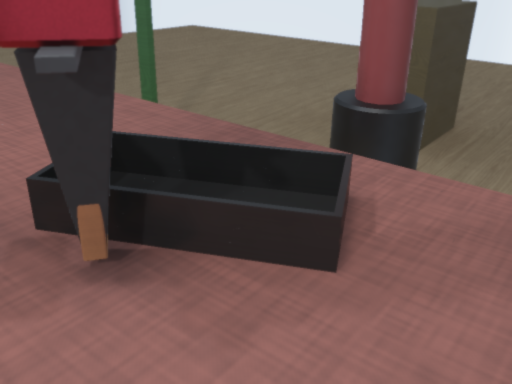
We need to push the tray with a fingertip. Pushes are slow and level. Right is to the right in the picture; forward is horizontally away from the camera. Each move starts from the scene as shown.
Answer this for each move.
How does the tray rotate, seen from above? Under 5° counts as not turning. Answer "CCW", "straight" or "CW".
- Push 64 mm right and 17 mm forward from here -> CCW
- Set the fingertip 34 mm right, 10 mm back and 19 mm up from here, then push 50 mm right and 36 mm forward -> CCW
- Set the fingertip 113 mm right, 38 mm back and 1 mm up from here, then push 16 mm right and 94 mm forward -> CCW
